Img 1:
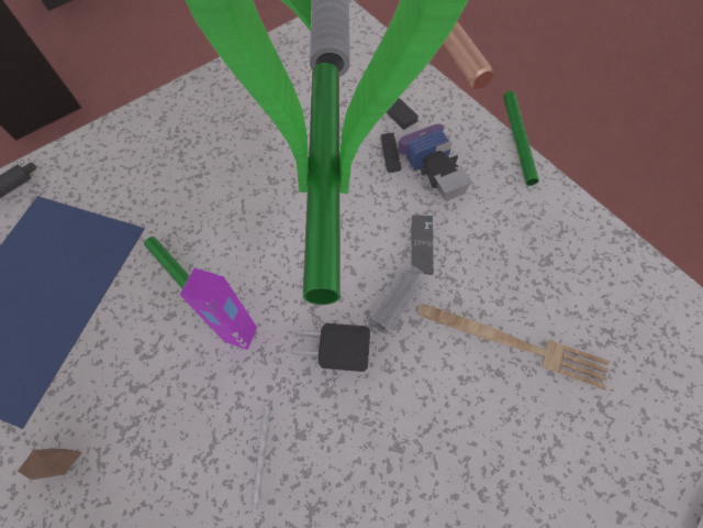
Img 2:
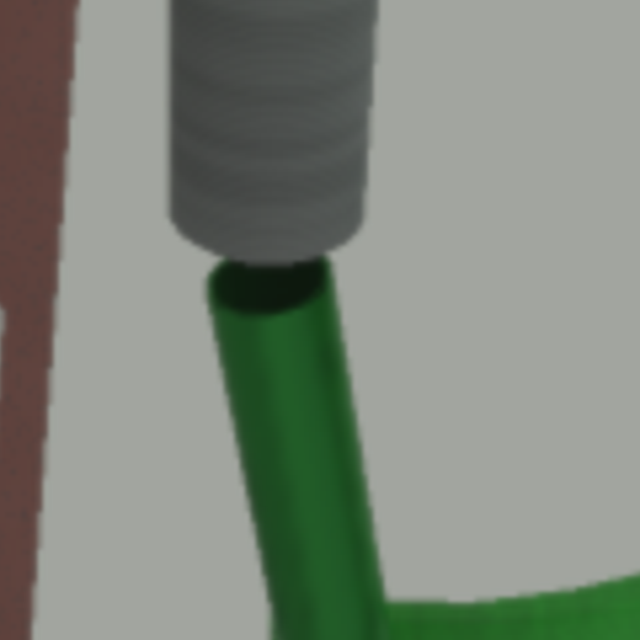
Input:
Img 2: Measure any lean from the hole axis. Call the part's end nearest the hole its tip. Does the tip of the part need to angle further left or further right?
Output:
Further right
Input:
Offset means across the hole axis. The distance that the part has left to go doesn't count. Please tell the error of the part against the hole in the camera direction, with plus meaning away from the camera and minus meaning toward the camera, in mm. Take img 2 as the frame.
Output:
-1 mm
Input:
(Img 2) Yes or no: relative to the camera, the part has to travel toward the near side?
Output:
No
